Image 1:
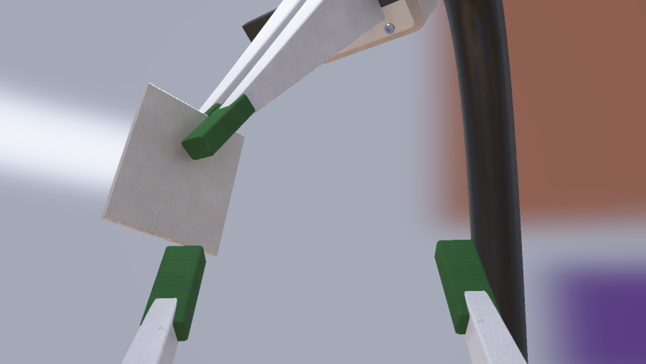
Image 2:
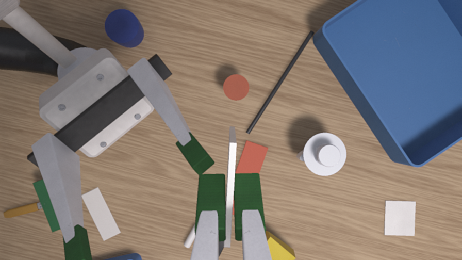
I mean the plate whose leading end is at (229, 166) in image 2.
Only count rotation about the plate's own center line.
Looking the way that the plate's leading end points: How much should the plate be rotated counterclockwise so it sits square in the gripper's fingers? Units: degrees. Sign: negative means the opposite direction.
4
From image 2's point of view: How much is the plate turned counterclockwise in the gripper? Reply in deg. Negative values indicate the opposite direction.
-4
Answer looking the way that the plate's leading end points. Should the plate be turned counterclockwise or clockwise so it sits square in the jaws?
counterclockwise
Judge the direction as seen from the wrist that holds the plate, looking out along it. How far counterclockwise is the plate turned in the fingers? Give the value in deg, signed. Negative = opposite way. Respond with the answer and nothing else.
-4
